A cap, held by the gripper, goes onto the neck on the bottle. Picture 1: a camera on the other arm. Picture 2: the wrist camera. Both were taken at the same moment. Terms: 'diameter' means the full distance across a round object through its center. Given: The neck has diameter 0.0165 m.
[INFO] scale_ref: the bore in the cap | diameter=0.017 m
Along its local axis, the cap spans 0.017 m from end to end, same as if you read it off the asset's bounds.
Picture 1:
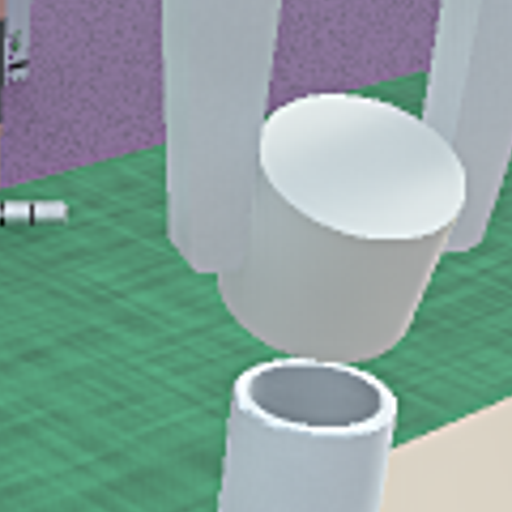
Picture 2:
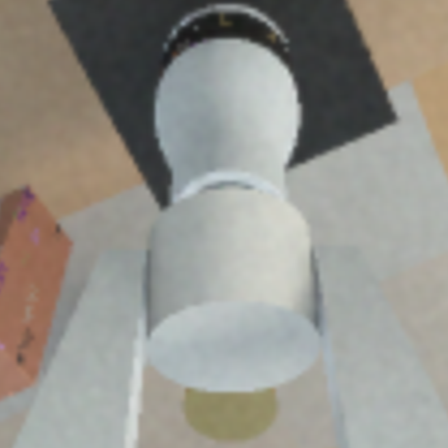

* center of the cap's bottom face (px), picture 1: [313, 291]
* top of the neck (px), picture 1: [314, 394]
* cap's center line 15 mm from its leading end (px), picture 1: [357, 179]
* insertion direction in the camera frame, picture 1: [-0.03, 0.84, 0.54]
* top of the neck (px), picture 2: [228, 224]
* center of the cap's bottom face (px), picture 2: [229, 238]
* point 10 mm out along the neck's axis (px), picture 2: [229, 262]
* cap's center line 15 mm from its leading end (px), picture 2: [233, 336]
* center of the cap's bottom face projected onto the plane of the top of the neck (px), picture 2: [228, 202]
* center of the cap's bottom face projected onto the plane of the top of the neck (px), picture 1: [301, 379]
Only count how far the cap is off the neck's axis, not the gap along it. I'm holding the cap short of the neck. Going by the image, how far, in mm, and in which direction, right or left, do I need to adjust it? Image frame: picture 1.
1.5 mm, right
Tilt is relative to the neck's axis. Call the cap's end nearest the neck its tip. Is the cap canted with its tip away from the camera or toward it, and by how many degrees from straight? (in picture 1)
Tip away from the camera, 18.1°
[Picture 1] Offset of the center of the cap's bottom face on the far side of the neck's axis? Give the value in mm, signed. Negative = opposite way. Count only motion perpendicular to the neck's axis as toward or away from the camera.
3.1
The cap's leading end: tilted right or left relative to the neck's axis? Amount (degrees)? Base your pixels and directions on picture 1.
left, 10.1°
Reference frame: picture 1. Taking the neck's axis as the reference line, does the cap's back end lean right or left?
right
